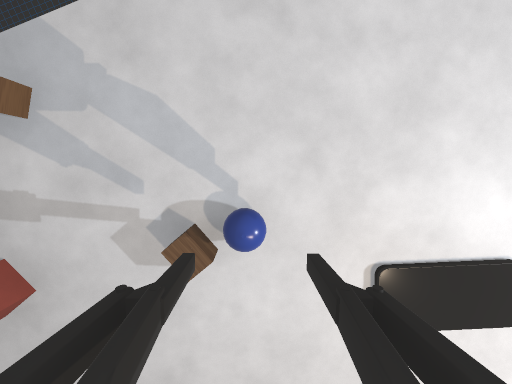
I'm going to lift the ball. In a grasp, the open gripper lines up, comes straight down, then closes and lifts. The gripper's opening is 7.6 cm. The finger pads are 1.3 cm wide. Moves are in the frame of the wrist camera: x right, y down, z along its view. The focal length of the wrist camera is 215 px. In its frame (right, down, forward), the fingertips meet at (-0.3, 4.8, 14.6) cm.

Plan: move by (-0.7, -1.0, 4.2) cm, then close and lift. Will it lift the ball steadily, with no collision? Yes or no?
No

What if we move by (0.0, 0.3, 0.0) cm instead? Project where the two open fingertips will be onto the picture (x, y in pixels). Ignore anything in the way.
(194, 266) and (306, 266)

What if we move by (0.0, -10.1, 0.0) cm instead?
(194, 112) and (306, 114)

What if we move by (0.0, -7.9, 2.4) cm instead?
(203, 151) and (299, 152)

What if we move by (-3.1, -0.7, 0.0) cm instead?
(148, 251) and (260, 251)
